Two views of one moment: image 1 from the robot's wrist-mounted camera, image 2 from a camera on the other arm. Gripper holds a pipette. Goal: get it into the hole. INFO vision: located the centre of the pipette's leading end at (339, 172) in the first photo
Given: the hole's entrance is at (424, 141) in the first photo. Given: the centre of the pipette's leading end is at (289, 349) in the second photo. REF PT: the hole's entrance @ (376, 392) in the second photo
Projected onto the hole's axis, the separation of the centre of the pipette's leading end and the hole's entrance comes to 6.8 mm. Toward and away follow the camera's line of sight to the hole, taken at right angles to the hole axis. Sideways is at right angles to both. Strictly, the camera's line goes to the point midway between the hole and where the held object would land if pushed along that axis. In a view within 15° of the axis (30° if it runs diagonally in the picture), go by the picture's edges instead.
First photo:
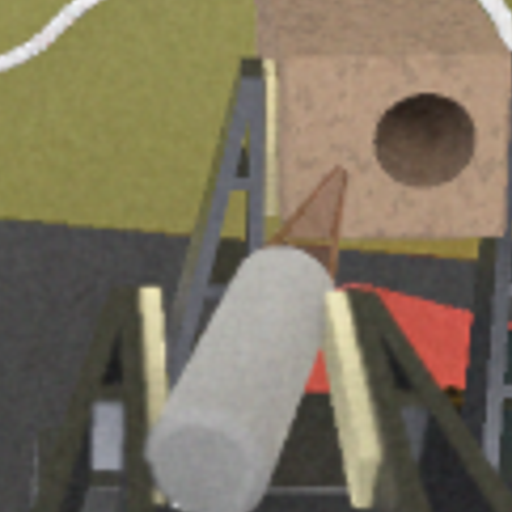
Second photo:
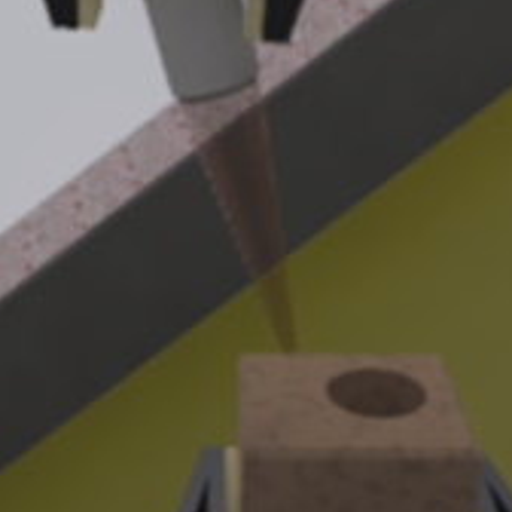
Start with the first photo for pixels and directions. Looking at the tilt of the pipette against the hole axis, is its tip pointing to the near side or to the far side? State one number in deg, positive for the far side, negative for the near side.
+6
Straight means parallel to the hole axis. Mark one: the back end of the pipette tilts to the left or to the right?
left
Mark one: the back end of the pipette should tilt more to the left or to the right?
right
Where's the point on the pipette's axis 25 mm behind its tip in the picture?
(302, 254)
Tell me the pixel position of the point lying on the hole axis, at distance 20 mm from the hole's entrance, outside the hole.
(453, 204)
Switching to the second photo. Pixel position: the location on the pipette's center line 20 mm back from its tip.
(249, 202)
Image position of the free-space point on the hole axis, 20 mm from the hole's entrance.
(386, 247)
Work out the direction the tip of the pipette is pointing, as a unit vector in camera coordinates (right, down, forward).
[0.27, 0.89, 0.38]
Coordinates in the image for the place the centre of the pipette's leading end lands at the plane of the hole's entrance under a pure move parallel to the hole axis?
(288, 397)
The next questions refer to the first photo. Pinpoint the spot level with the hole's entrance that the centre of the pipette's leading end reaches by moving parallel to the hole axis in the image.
(333, 152)
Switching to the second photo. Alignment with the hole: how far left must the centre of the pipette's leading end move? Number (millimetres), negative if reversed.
-11.1
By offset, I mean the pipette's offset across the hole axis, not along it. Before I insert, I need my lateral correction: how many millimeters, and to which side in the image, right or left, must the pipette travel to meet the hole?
11.1 mm, right
